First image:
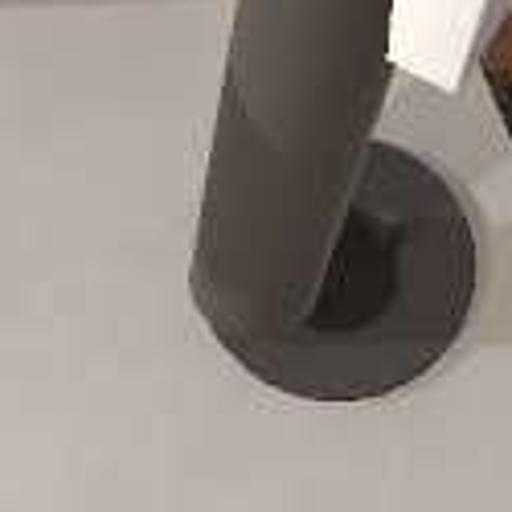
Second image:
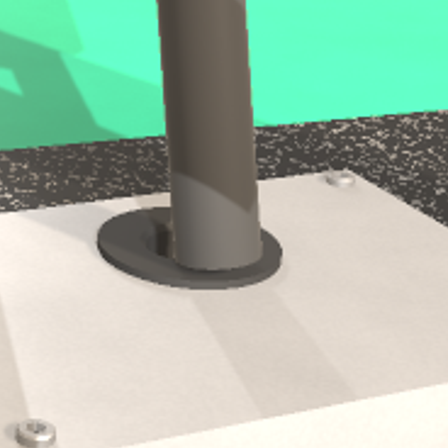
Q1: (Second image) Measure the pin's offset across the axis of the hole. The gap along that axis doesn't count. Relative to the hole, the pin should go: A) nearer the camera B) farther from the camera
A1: B
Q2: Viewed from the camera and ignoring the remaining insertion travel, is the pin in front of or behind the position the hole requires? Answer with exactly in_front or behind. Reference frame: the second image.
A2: in_front
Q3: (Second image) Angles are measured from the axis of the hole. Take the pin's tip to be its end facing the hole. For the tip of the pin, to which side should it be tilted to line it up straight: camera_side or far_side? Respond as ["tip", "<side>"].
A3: ["tip", "far_side"]
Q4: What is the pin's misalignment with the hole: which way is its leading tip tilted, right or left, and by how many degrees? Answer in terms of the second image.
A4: Right, 8.7 degrees
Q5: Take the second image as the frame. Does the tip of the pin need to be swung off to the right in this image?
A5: No.
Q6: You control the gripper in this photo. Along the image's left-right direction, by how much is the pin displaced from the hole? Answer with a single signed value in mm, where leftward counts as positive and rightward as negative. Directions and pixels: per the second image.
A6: -4.7 mm
